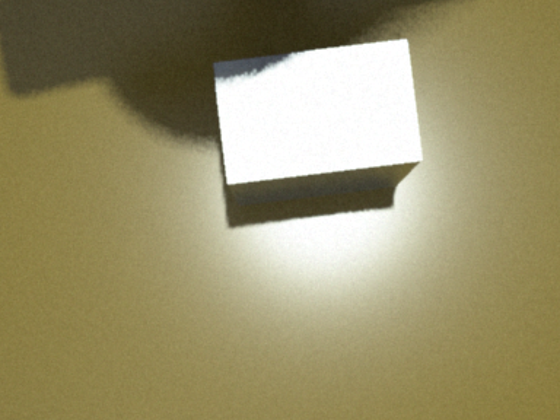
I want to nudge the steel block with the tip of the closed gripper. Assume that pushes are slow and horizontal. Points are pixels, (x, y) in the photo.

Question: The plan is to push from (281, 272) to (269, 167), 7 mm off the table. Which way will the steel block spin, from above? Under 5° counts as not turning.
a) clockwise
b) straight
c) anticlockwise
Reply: a
